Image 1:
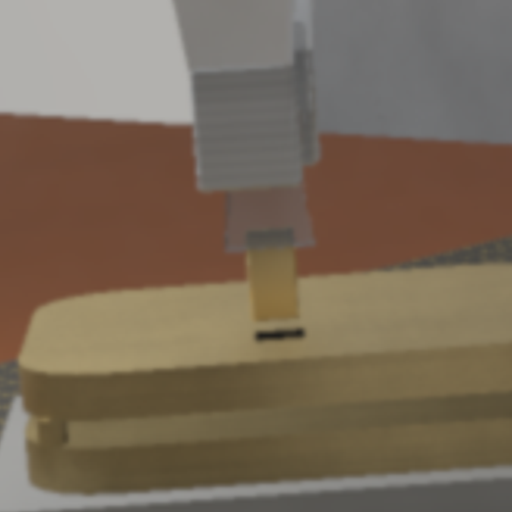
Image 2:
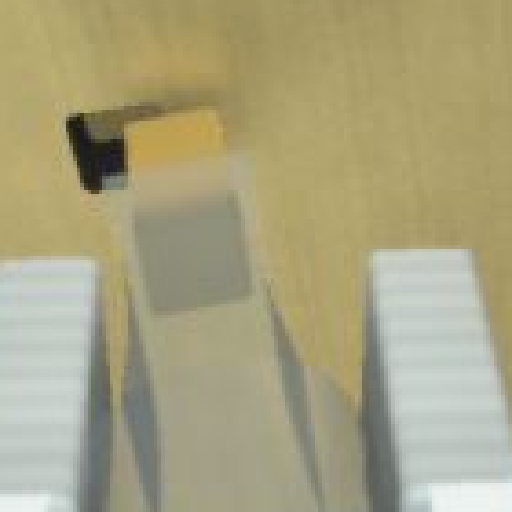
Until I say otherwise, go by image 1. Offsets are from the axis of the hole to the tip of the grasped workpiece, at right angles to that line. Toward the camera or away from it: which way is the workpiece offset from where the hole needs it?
Away

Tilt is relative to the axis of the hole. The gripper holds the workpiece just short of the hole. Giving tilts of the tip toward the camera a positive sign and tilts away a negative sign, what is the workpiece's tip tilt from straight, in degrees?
+6.8°

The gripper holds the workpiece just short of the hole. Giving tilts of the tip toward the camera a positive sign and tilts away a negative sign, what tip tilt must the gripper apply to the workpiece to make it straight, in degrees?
-6.8°
